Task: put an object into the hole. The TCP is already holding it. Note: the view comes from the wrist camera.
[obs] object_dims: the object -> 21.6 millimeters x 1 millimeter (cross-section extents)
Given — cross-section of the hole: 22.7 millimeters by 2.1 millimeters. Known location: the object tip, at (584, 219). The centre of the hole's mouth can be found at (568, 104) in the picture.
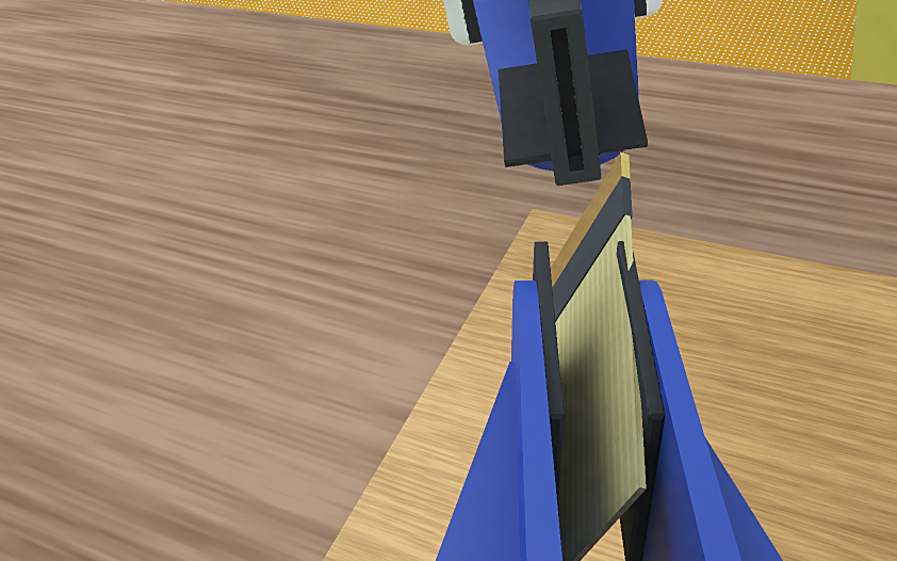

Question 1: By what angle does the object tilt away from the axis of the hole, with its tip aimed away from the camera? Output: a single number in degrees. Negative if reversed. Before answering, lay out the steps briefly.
Tip at (584, 219)
30 mm back along its center line: (586, 431)
If it were straight, that would be at (612, 416)
The difference has a component of 13.2 px away from the camera
At about 6.78 px/mm, that's 13.2 / 6.78 = 1.9 mm
Its rear end leans asin(1.9 / 30) = 4° that way, so its tip points toward the camera
Answer: -4
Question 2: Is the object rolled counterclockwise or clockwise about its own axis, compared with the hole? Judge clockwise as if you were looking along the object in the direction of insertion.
clockwise
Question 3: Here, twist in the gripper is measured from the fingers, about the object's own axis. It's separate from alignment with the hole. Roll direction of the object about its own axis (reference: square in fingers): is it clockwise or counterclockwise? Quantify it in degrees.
clockwise, 20°
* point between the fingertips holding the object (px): (576, 319)
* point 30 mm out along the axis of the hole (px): (588, 249)
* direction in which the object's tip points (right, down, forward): [0.07, -0.71, 0.70]
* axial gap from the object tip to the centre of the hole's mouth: 24.3 mm
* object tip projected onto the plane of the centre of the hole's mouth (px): (568, 106)
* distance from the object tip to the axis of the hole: 0.2 mm
